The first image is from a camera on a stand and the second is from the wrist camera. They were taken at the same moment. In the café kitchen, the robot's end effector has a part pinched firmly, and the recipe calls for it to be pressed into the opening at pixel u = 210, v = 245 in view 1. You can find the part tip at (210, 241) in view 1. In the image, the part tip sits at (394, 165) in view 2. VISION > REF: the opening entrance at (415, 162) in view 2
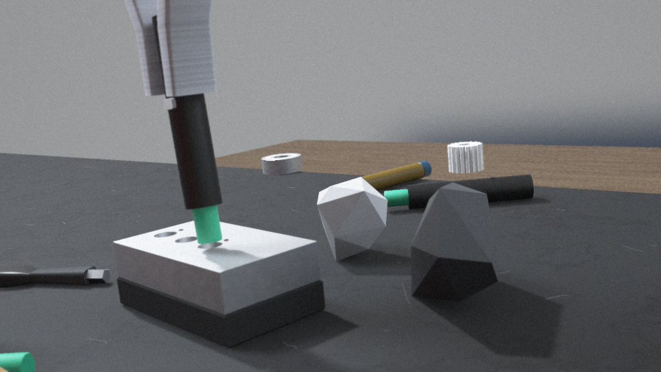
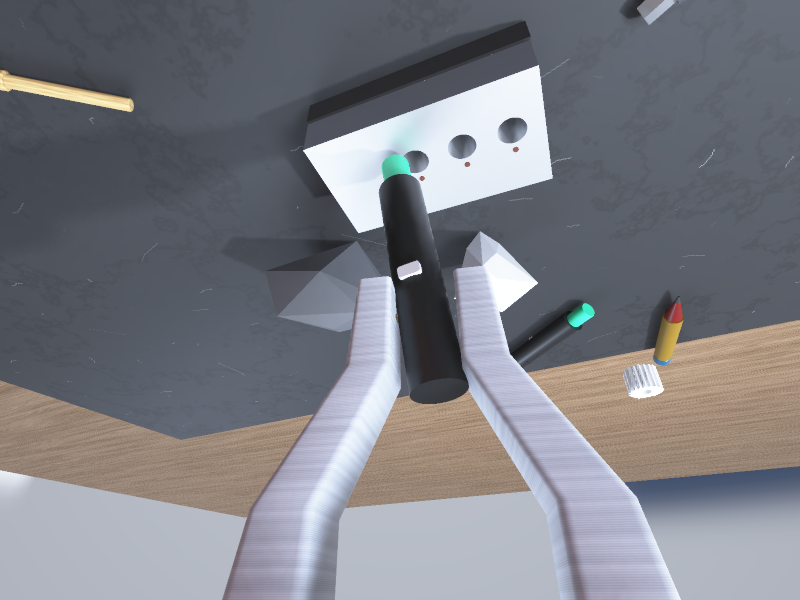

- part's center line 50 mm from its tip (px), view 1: (187, 113)
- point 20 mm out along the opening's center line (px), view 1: (203, 196)
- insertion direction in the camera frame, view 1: [0.09, 0.98, 0.18]
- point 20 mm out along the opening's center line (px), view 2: (416, 200)
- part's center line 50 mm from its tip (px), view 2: (416, 273)
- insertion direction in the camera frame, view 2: [0.00, -0.83, 0.56]
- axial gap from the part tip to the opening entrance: 3.3 mm
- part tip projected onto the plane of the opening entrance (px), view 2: (394, 159)
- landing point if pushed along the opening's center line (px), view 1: (211, 249)

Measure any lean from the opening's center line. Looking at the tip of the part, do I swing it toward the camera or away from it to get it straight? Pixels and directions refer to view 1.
Away

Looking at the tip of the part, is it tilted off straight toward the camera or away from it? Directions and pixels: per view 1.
Toward

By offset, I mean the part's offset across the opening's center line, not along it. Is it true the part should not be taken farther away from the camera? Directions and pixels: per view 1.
No

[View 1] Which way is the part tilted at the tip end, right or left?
Right

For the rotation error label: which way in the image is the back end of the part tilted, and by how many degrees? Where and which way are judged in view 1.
Left, 3°

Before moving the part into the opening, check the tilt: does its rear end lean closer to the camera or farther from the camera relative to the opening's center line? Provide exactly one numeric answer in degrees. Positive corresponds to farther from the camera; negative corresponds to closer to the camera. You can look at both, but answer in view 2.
-1
